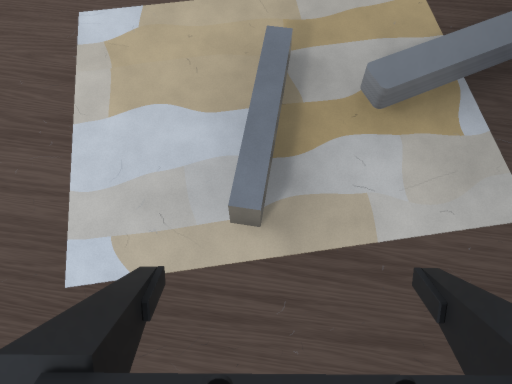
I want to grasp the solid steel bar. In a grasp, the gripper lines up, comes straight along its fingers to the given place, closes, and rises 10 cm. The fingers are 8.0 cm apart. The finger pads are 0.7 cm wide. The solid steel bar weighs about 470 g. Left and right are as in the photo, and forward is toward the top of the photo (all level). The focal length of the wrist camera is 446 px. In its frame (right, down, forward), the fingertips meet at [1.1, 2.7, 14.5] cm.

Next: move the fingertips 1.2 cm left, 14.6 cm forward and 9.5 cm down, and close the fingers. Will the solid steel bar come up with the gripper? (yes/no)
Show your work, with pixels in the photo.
Open fingertips: [193, 106] and [314, 106]
Their height above the table: 0.9 cm
Way in: clear.
The fingers overlap it by 2.3 cm from their tips.
Width at the pads: 2.0 cm
Once gripped, the pads press on it about 5° from head-on.
Weight: about 470 g
Center of mass: [263, 118]
The pads can hold that.
Answer: yes
